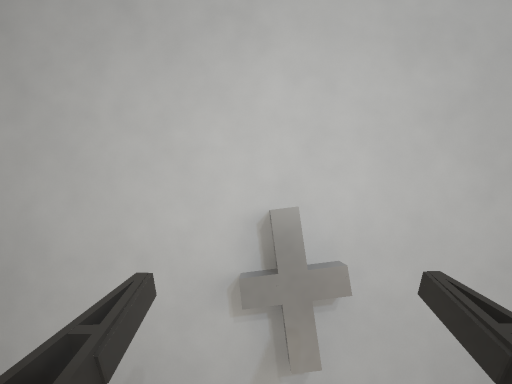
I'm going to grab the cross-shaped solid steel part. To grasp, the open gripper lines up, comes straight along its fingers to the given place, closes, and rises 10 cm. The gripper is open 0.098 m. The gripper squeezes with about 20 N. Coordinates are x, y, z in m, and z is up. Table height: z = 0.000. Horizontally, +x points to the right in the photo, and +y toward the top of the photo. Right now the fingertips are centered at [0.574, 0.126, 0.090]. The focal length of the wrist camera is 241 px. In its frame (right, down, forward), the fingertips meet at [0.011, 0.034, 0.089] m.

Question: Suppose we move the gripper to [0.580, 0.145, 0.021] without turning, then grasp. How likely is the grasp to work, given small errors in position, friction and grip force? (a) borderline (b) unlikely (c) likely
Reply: a

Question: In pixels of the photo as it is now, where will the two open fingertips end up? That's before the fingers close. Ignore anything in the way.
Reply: [209, 227] and [356, 226]

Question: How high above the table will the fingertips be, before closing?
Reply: 0.021 m

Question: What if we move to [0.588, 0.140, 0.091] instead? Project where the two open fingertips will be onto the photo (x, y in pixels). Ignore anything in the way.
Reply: [193, 245] and [454, 244]

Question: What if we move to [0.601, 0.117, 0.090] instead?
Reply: [226, 311] and [496, 310]

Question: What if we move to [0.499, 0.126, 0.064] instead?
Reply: [24, 268] and [225, 267]

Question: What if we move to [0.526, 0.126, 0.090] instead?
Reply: [27, 283] and [288, 282]
